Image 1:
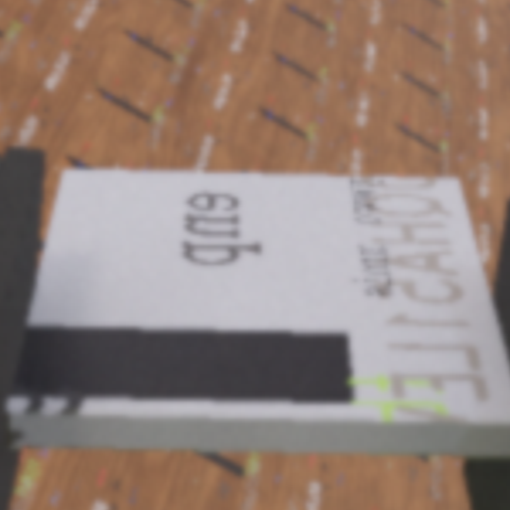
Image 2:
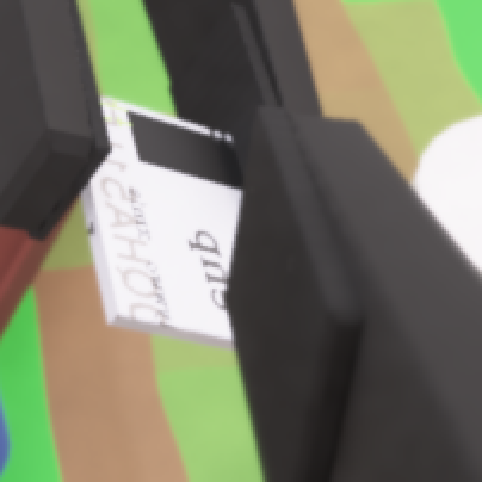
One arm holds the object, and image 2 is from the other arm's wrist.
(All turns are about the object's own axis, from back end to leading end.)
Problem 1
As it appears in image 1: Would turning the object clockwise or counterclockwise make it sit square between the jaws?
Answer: clockwise

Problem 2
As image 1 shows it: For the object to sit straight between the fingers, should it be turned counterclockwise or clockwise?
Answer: clockwise
